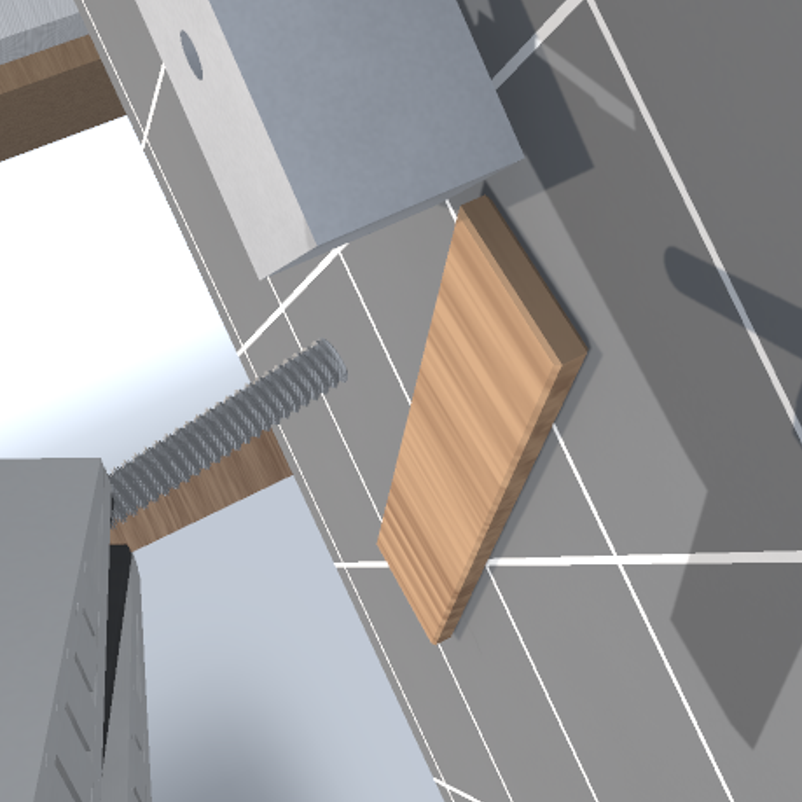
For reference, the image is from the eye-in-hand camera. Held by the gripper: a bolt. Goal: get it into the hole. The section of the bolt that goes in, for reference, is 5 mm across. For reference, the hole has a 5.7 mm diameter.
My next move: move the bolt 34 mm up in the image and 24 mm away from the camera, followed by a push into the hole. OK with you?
No. Tilt the bolt's tail end 7° up in the image and 2° away from the camera, pivoting on its leading end. Then make that move, and push it straight in.
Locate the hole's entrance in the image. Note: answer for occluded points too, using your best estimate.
(191,55)
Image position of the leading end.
(334,358)
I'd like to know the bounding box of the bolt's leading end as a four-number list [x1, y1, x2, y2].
[320, 336, 349, 380]
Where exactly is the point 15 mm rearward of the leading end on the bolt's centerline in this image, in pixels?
(199,443)
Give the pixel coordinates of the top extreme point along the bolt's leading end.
(322,336)
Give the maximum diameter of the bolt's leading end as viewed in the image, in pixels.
51
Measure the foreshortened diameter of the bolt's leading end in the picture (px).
13
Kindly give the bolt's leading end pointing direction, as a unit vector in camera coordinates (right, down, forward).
[0.79, -0.50, 0.36]
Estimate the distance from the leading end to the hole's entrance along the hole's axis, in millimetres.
4
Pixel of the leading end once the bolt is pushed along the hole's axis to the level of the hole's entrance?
(372,341)
